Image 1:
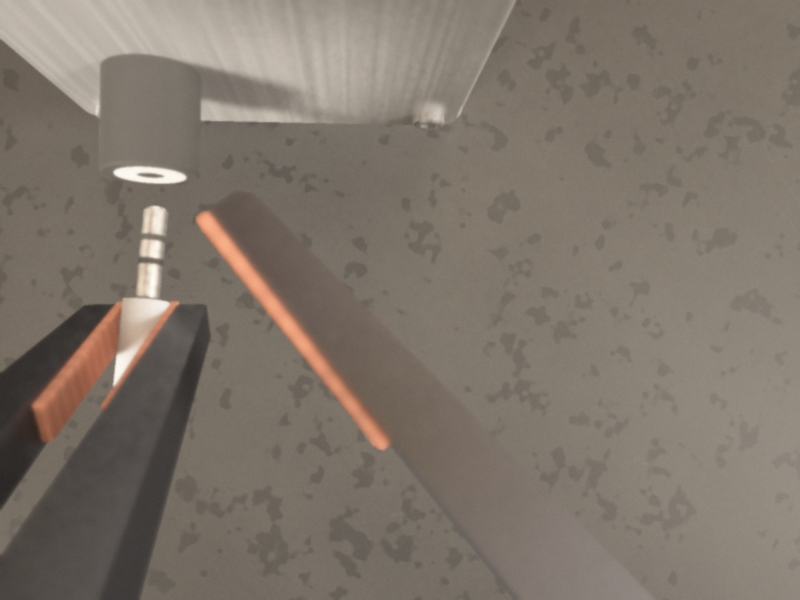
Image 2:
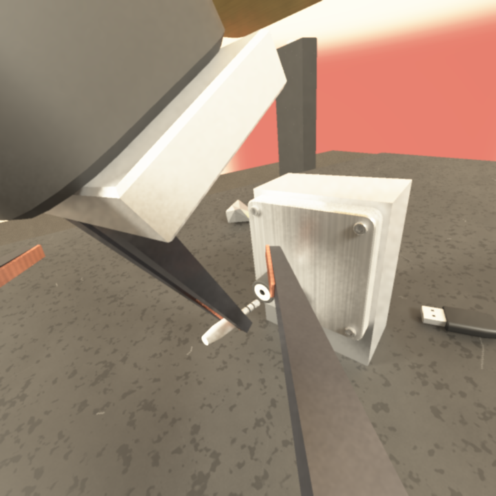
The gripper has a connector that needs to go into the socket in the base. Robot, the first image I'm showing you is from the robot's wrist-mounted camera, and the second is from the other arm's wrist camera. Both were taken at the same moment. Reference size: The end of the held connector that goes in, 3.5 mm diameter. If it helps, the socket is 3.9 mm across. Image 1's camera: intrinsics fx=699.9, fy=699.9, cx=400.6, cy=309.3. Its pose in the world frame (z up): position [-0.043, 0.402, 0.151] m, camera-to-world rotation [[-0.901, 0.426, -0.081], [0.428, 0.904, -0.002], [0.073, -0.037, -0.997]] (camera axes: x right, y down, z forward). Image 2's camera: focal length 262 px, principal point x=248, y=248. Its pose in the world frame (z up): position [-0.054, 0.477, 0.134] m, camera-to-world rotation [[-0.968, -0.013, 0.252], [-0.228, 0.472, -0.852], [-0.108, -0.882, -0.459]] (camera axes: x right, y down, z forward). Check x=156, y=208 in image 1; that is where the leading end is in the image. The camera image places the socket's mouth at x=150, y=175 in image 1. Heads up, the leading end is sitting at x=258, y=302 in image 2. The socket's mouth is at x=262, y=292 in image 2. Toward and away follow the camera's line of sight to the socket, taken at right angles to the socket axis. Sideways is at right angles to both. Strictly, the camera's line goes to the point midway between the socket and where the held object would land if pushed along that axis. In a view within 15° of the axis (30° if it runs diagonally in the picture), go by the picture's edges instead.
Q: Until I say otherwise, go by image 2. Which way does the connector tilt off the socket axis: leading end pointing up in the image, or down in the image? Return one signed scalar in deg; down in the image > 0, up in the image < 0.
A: 6

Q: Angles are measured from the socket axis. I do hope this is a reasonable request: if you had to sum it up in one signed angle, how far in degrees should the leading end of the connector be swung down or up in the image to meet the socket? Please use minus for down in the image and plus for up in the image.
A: +6°

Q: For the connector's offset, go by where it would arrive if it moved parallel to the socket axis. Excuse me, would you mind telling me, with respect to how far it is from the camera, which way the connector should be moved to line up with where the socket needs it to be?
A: Nearer the camera

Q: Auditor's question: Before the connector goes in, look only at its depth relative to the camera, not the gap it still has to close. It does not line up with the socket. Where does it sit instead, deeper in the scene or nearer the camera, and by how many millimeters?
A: Deeper in the scene, 2.8 mm

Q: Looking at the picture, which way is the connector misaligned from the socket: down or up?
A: Down

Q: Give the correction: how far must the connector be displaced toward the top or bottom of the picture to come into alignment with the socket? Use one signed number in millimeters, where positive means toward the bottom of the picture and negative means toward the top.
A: -2.2 mm
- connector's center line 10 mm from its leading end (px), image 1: x=149, y=274
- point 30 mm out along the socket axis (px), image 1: x=147, y=383
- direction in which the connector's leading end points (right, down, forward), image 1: [0.07, -0.99, 0.11]
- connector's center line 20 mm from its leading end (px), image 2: x=230, y=322
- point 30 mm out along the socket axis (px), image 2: x=223, y=327
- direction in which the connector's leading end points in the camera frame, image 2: [0.68, -0.34, 0.65]
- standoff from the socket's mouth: 4.1 mm
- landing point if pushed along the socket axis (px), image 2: x=262, y=297
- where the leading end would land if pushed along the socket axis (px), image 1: x=156, y=180

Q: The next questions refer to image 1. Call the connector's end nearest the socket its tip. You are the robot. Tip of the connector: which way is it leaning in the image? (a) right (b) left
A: a

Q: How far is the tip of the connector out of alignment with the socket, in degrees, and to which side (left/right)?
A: 5 degrees, right

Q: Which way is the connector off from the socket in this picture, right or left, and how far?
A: Right, 0.9 mm

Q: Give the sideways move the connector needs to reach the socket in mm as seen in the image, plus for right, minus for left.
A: -0.9 mm

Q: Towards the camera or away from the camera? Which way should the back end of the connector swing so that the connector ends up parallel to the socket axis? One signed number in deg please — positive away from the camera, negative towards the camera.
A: 3
